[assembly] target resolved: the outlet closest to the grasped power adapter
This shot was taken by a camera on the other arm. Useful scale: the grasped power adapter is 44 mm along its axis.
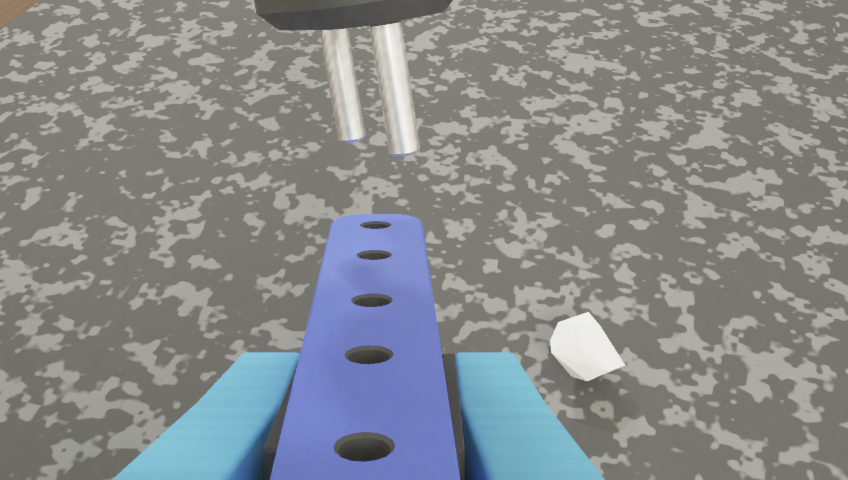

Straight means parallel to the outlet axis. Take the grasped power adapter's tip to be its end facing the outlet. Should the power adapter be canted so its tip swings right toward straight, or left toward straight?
Left
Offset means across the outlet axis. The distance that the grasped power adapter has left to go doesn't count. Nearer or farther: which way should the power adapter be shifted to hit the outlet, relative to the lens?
Farther
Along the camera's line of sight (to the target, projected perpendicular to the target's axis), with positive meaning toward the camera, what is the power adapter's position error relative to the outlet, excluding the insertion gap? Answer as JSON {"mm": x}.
{"mm": 12.4}
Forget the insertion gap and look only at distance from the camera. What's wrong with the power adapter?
Too close to the camera.
